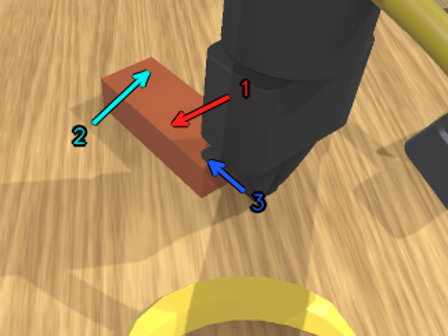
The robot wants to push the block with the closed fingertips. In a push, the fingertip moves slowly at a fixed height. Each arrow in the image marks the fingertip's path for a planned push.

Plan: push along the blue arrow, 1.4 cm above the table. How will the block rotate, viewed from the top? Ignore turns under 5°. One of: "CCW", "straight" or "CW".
straight
